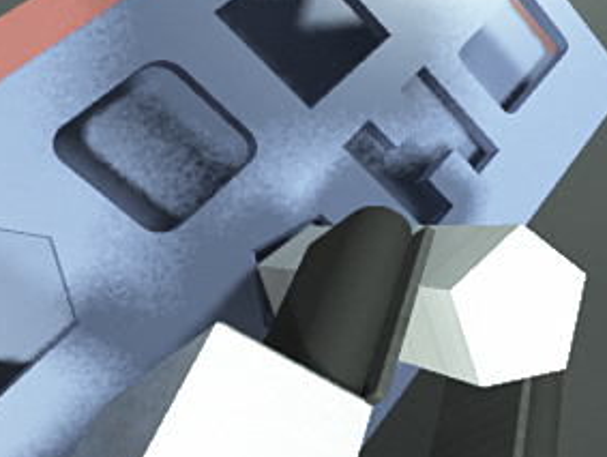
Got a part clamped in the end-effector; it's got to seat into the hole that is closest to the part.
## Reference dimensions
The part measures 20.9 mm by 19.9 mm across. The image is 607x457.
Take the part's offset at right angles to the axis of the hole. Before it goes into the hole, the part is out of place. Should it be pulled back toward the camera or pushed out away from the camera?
Pushed out

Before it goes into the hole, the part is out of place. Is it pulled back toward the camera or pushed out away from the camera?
Pulled back

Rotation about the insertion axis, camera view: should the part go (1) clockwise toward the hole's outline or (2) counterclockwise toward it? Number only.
1

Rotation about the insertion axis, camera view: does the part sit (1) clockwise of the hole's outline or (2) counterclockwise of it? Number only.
2

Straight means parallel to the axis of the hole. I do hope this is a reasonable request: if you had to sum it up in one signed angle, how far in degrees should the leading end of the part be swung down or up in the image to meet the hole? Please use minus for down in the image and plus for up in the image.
-3°

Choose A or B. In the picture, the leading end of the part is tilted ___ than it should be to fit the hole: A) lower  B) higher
B
